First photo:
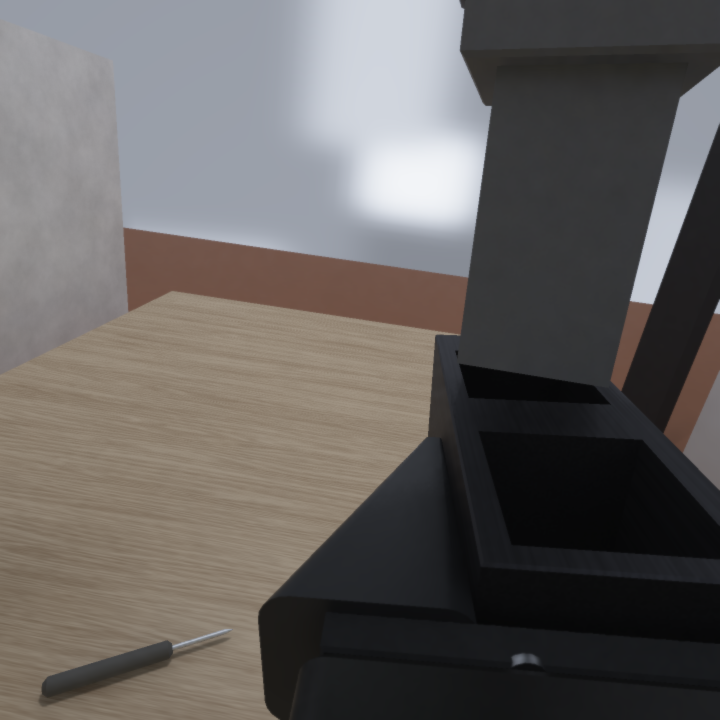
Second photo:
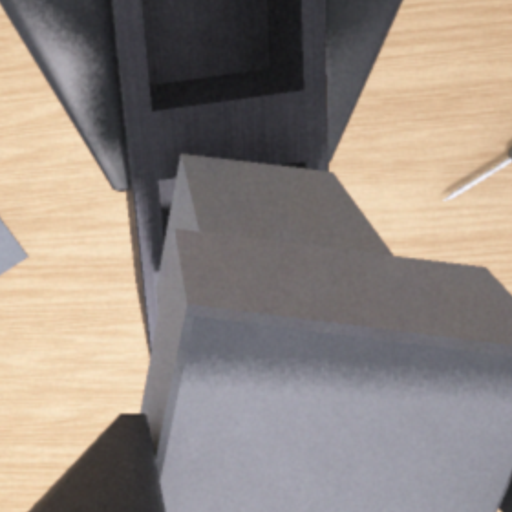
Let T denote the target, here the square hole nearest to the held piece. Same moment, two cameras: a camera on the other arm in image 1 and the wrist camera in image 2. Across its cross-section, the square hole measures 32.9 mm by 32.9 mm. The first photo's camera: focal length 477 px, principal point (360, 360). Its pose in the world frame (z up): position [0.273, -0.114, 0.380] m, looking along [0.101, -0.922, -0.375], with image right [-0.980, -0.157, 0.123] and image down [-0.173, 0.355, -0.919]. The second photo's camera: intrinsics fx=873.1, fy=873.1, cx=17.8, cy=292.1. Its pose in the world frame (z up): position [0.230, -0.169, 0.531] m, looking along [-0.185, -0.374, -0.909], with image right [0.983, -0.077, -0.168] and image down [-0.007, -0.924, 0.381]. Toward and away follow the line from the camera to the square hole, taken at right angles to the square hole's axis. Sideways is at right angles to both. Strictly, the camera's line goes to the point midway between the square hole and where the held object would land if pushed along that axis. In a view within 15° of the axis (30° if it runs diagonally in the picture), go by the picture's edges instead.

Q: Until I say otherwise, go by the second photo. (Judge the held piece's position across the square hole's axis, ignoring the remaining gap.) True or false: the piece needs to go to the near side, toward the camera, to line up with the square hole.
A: False

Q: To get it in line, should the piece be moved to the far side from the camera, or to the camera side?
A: To the far side from the camera, 4 mm.

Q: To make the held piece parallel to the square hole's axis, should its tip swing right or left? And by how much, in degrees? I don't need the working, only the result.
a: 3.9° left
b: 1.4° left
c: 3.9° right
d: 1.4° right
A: a

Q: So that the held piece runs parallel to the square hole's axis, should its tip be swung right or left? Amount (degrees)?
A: 3.9° left

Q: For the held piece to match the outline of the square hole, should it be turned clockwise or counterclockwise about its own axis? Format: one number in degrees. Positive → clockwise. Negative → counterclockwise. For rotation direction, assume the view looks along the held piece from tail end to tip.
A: -14.3

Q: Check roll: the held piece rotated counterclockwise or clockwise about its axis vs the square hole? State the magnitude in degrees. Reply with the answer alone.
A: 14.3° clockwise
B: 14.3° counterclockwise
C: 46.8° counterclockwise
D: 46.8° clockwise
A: A

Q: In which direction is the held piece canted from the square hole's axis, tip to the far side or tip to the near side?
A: Near side

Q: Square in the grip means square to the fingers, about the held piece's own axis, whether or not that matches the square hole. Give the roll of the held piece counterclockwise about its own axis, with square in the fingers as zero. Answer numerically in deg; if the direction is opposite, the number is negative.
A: -6.3
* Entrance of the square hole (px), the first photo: (523, 374)
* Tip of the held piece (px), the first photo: (529, 355)
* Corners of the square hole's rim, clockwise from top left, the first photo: (454, 350), (566, 355), (611, 404), (468, 397)
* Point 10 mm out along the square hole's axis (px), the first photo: (528, 338)
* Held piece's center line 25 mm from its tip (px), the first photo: (548, 256)
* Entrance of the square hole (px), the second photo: (236, 239)
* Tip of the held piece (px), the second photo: (241, 233)
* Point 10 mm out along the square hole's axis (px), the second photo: (243, 254)
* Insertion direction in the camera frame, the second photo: [0.06, -0.37, 0.93]
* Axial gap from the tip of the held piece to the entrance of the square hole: 7 mm
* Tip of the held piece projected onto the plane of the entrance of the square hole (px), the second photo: (235, 223)
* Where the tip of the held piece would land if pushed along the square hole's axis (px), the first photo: (525, 379)

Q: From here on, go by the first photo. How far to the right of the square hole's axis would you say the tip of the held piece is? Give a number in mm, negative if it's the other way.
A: 1
